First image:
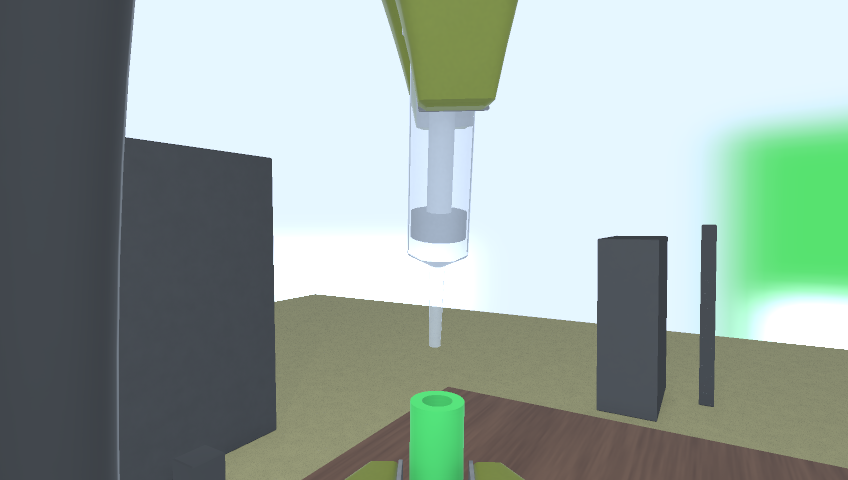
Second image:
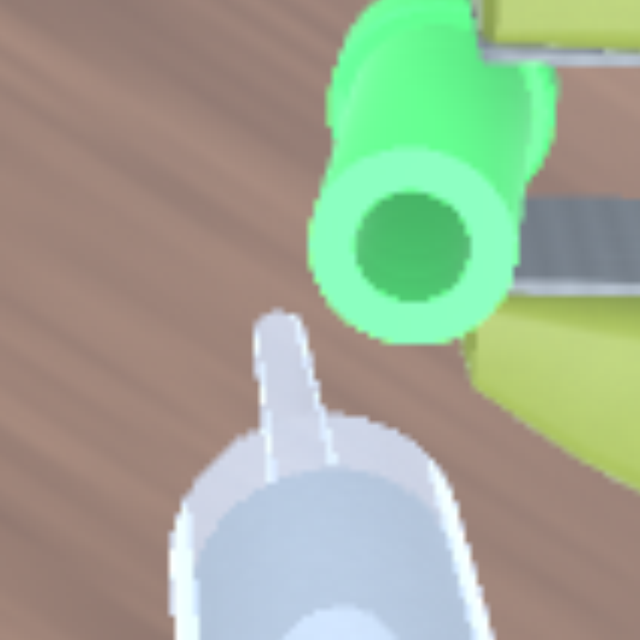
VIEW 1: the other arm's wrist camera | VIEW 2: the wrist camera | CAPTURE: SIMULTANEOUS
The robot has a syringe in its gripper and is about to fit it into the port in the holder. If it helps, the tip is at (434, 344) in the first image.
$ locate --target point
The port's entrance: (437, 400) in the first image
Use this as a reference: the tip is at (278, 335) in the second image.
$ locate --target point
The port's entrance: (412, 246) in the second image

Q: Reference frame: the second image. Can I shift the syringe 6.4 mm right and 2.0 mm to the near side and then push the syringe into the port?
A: Not yet. Tilt the syringe's rear end 12 degrees left and 3 degrees to the far side, pivoting on its tip. Then make that move, and slide it straight in.
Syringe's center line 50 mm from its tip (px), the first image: (441, 142)
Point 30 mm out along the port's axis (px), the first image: (439, 275)
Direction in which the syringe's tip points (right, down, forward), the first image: [-0.02, 0.97, 0.25]
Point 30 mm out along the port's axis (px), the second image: (359, 494)
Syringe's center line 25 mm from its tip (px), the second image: (318, 561)
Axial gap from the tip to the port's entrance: 11.6 mm
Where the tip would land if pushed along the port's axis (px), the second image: (304, 250)
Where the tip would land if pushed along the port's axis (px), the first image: (433, 390)
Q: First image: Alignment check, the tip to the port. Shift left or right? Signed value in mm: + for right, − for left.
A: 0.8
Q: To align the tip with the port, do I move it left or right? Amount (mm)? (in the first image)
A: Right, 0.8 mm
